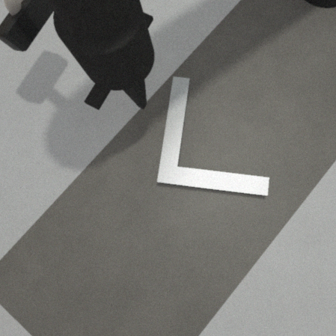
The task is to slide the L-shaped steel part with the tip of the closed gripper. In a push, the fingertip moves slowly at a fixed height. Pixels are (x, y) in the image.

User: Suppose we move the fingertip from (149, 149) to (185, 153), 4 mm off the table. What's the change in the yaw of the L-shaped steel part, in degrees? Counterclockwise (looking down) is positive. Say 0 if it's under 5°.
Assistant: 0
